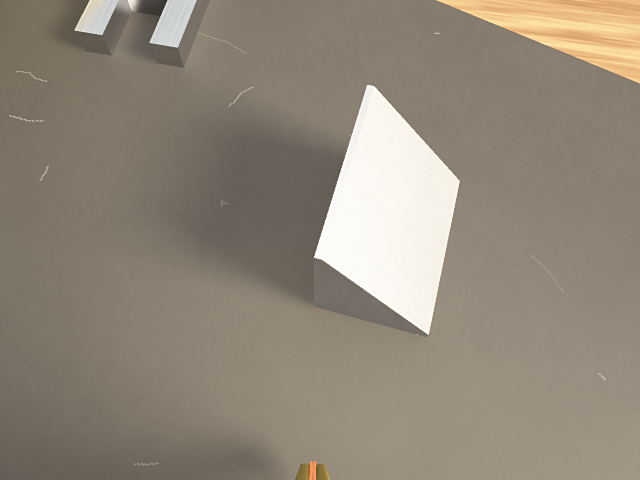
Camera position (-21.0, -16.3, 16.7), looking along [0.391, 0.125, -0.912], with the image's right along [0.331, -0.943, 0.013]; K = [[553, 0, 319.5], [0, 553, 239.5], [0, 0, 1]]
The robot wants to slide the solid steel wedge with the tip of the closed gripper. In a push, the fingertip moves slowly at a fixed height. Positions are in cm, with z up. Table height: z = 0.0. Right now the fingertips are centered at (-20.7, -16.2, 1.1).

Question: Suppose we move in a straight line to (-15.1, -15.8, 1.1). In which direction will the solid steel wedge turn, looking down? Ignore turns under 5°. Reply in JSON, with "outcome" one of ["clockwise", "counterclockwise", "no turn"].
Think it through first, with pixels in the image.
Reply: The push goes from (312, 477) to (362, 279).
In the image, it goes mostly up.
The center of mass is at (378, 219). Projected to the push's height, it's at (377, 225).
The push's line passes through the center of mass.
Pushing up, through the center of mass, slides it with almost no turn.
Answer: {"outcome": "no turn"}
